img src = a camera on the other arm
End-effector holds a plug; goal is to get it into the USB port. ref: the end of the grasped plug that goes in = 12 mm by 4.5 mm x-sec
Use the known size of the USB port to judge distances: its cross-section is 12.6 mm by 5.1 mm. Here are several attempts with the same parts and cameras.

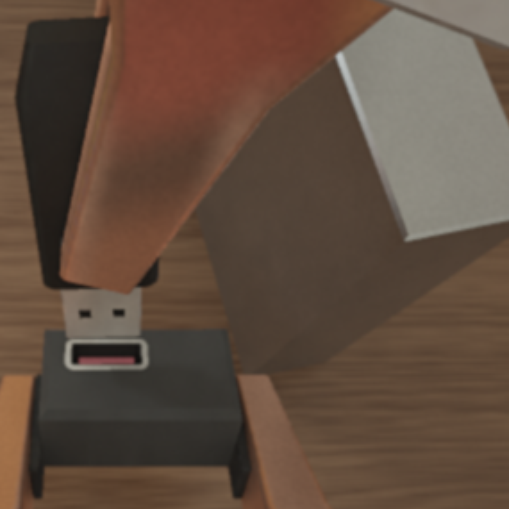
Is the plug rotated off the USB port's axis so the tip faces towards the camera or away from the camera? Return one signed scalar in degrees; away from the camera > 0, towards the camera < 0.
0
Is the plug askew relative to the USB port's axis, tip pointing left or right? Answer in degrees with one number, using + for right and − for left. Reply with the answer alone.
+2

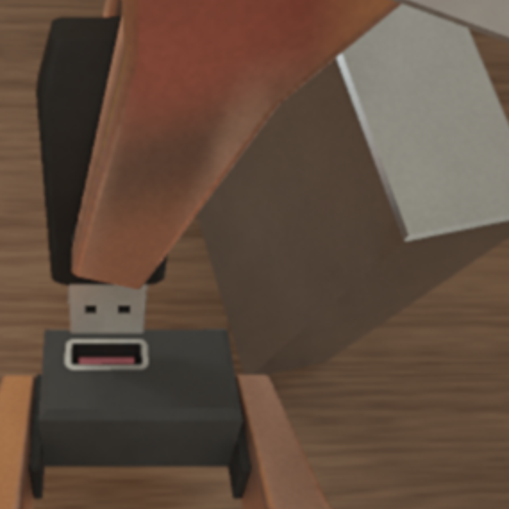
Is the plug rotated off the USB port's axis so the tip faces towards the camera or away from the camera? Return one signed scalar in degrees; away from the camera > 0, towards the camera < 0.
0
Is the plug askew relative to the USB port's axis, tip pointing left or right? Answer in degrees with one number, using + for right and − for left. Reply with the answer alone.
0

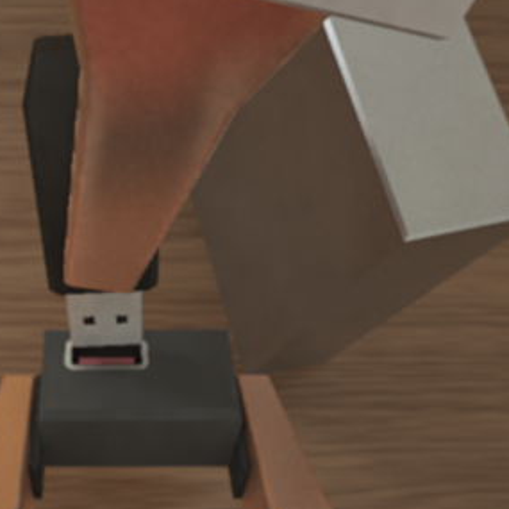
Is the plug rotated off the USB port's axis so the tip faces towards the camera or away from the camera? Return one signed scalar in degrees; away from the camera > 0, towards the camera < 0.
-6
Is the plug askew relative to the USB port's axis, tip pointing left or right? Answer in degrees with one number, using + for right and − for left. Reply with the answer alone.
+3

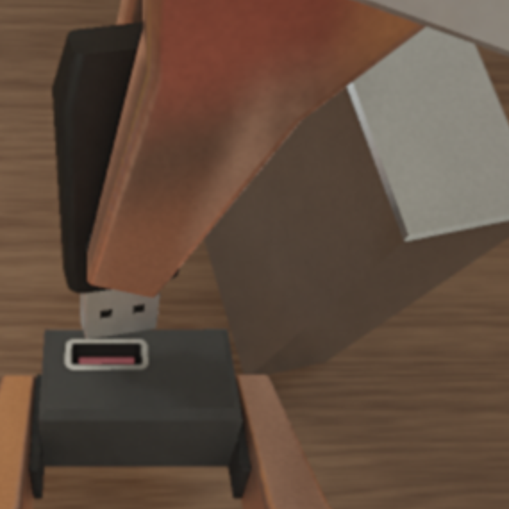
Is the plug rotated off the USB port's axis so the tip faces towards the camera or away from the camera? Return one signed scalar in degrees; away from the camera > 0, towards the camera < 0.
+1
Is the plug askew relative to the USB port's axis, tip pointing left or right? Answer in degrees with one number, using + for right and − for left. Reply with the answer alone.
0

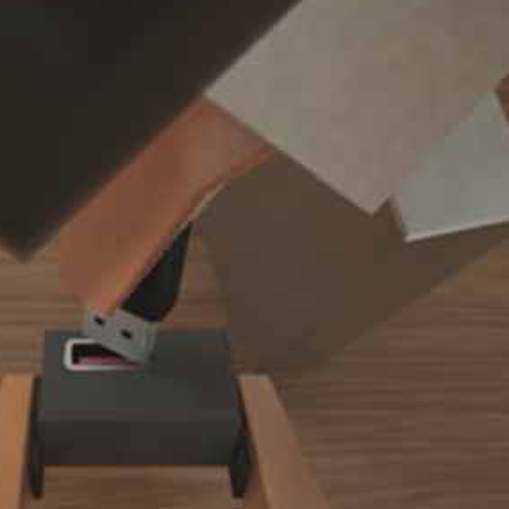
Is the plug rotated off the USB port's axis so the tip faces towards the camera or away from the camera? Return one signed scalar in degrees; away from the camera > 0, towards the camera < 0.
0
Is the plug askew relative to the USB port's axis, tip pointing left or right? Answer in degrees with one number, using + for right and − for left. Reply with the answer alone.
-2

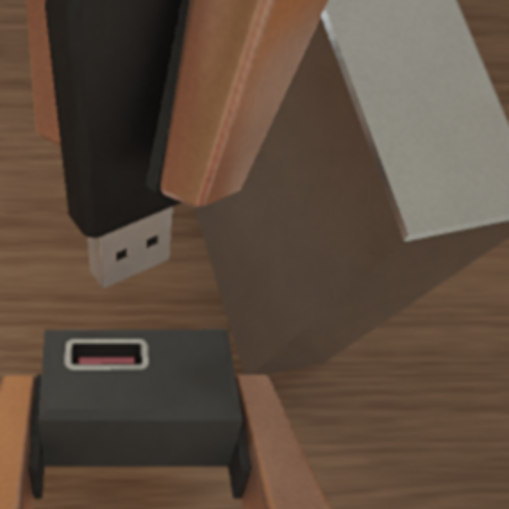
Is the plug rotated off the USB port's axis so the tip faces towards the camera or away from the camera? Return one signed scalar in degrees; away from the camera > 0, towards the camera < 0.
+5
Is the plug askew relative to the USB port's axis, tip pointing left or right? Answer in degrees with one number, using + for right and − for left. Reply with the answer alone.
+3

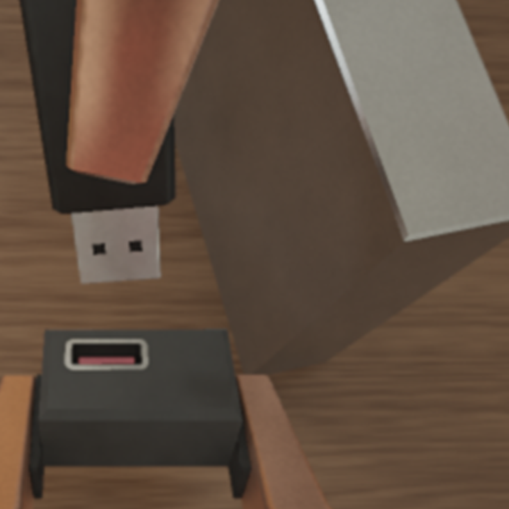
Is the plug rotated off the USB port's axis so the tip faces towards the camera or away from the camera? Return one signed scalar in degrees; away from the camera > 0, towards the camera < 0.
-11
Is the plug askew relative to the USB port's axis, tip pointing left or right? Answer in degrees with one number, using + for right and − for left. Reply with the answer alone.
+6

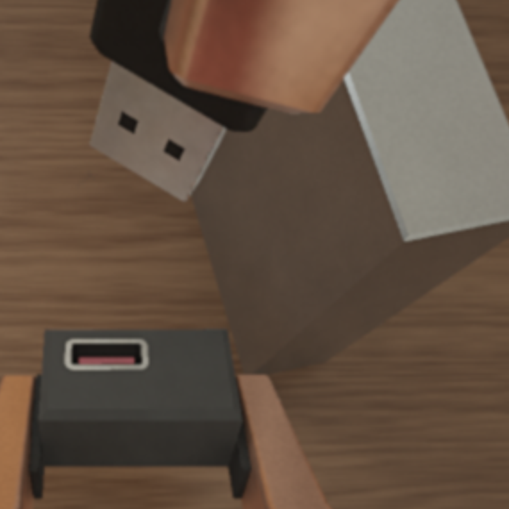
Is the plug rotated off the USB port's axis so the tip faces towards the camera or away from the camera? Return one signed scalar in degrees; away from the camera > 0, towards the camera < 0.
+15
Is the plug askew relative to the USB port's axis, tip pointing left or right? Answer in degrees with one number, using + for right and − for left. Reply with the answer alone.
-12
